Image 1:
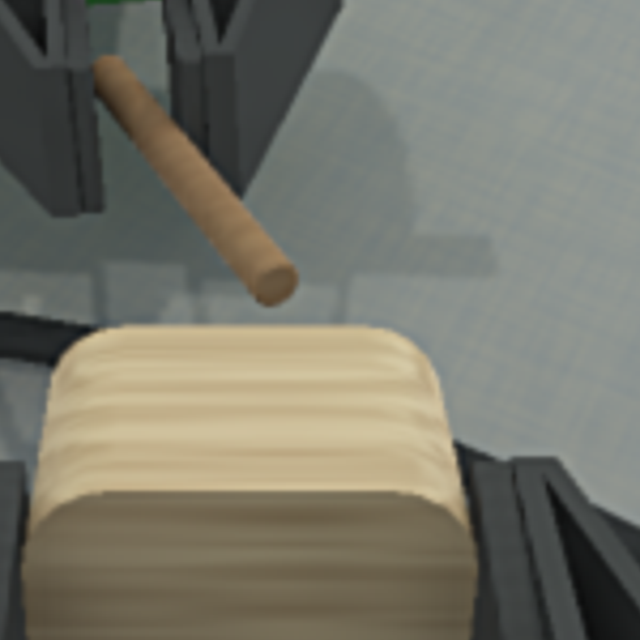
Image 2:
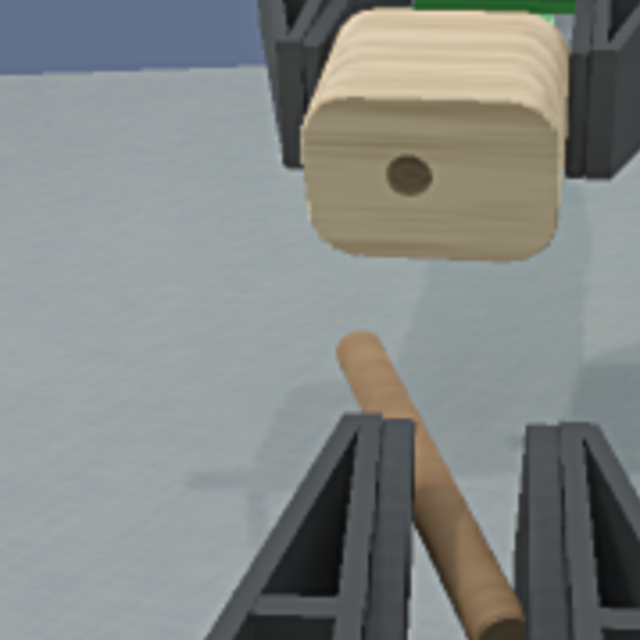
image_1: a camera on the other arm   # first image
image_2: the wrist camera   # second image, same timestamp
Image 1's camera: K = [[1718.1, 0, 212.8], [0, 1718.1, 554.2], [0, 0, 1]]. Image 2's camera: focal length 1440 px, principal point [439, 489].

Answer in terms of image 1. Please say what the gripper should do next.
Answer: Swing the held object's rear end 22° to the right and 9° further from the camera, pivoting on its tip. Move the held object 0.8 mm to the left and 1.7 mm nearer to the camera. Then push it straight in.
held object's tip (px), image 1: [277, 286]
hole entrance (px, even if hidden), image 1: [275, 439]
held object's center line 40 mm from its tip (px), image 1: [106, 74]
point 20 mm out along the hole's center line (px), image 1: [268, 306]
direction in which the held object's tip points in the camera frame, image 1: [0.38, 0.62, -0.69]
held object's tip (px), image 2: [358, 349]
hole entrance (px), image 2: [409, 176]
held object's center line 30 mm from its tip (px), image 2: [458, 549]
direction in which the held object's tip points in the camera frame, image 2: [-0.27, -0.54, 0.80]
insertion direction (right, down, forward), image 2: [0.11, -0.66, 0.74]
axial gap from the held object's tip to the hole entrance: 26.9 mm
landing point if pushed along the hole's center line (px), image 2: [400, 190]
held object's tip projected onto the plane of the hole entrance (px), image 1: [289, 461]
